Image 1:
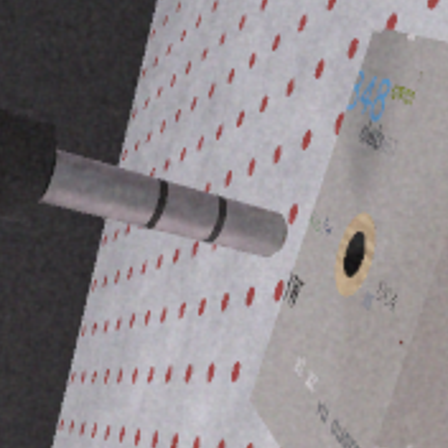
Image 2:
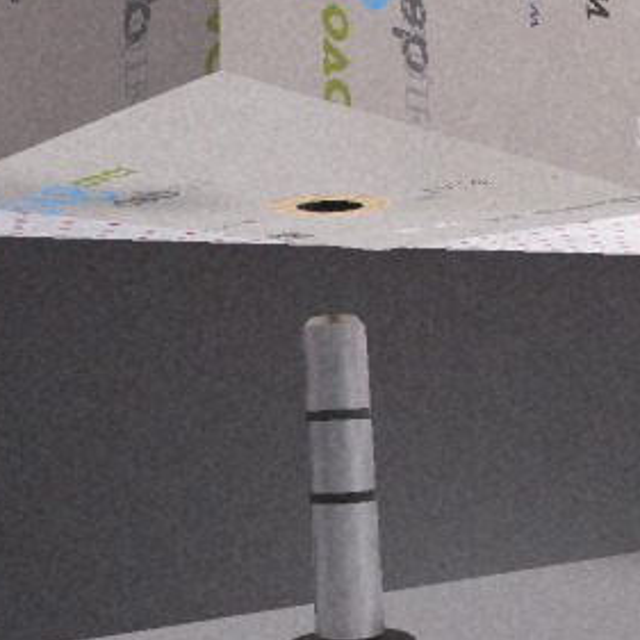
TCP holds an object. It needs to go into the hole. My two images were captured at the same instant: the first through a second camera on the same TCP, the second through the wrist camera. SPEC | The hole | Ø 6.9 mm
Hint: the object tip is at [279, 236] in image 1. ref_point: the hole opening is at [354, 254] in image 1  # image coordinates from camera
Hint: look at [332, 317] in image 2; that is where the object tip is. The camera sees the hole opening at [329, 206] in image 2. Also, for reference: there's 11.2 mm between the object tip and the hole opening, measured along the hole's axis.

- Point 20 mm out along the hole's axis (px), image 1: [214, 221]
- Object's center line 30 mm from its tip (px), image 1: [36, 172]
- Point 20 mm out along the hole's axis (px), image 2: [335, 407]
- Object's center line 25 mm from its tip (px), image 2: [347, 584]
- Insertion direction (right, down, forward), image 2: [-0.03, -0.99, 0.11]
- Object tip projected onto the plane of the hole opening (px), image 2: [329, 206]
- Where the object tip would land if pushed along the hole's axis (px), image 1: [354, 254]
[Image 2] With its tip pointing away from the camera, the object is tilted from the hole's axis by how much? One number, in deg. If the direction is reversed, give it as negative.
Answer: +5.2
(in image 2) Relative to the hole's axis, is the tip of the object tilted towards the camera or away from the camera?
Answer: Away
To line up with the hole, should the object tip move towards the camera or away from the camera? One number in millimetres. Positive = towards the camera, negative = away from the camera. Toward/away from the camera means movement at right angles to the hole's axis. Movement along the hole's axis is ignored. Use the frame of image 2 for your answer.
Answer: 0.0
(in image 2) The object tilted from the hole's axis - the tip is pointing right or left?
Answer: Left
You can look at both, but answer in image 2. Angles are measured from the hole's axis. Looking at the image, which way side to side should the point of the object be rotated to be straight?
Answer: Right
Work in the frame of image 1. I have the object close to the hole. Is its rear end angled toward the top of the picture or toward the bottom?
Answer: Top
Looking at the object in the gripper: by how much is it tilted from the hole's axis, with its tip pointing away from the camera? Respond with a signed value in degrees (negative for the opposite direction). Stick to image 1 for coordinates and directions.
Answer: +5.2
